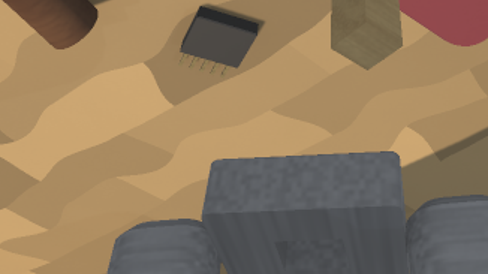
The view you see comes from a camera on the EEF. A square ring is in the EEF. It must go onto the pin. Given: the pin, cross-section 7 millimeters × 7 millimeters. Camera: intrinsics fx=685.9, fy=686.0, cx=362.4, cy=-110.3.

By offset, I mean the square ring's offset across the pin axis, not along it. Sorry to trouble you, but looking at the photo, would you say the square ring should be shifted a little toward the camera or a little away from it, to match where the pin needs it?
toward
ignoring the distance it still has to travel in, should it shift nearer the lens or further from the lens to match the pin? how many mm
nearer the lens, 10.2 mm
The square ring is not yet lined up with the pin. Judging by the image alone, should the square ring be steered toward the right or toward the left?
Toward the right
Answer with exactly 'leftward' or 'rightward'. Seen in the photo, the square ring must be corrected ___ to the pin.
rightward
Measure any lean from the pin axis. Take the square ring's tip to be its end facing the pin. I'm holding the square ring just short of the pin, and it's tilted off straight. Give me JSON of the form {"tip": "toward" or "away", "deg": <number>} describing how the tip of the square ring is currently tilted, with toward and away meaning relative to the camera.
{"tip": "toward", "deg": 1.5}
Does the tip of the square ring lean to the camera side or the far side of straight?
It leans to the camera side, by 1.5°.
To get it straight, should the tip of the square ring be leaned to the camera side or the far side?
Lean it 1.5° to the far side.
